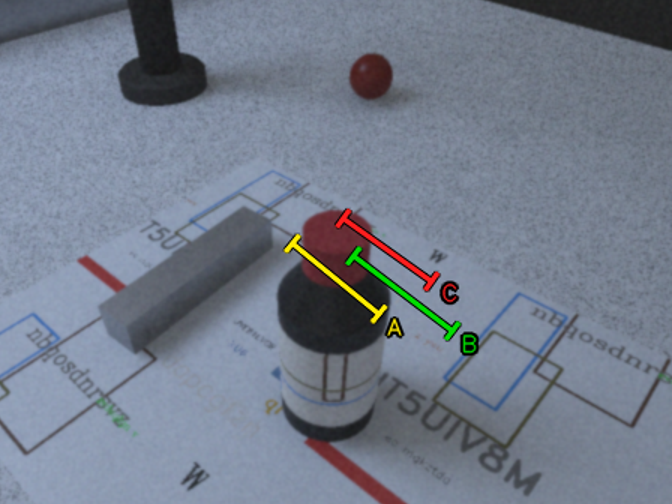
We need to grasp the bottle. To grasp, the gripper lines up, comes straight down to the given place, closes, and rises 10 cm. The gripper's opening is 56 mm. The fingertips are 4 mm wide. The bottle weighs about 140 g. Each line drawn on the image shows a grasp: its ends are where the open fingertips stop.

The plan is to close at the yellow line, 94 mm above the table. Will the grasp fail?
No.
